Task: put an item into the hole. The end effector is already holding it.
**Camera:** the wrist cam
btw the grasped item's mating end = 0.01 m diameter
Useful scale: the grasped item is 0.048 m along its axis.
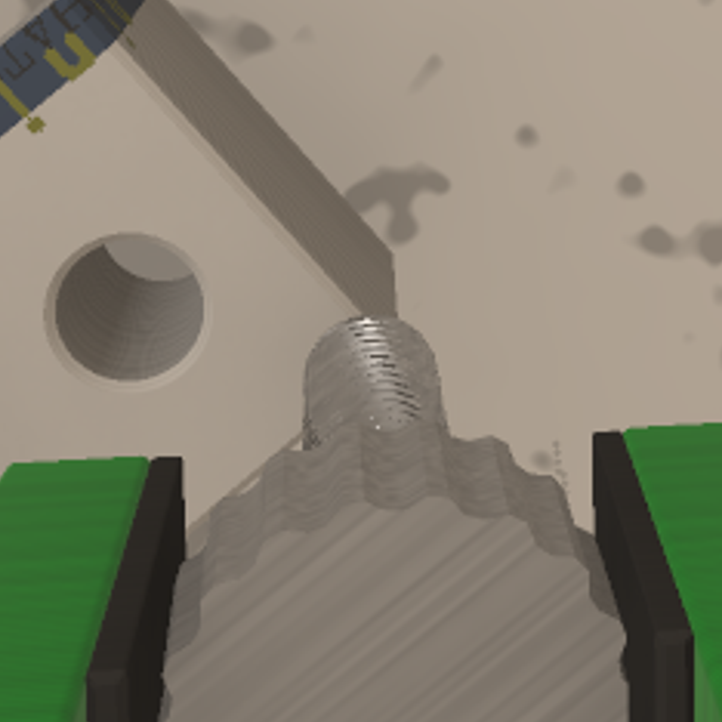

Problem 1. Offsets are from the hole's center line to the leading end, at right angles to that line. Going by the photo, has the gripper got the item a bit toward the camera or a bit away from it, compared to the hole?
A bit away from the camera, 1.6 mm.

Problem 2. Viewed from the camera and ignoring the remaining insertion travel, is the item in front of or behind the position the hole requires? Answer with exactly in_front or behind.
behind

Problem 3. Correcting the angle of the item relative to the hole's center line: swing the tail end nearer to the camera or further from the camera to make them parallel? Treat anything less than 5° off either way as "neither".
neither

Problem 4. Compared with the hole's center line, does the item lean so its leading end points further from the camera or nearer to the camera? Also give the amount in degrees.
2° nearer

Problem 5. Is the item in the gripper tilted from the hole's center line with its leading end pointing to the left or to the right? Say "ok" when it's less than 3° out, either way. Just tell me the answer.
ok

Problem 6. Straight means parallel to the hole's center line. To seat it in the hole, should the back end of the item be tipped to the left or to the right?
left

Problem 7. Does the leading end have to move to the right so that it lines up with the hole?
no

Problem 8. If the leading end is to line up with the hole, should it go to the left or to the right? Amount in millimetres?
18.0 mm left
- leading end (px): (370, 375)
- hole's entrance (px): (129, 313)
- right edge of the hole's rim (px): (202, 322)
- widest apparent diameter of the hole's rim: 150 px
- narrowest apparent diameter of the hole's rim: 141 px
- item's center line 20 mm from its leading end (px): (380, 490)
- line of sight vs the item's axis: 21°
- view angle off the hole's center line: 18°
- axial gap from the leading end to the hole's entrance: 2.3 mm
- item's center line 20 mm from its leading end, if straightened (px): (373, 480)
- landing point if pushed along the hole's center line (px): (370, 365)
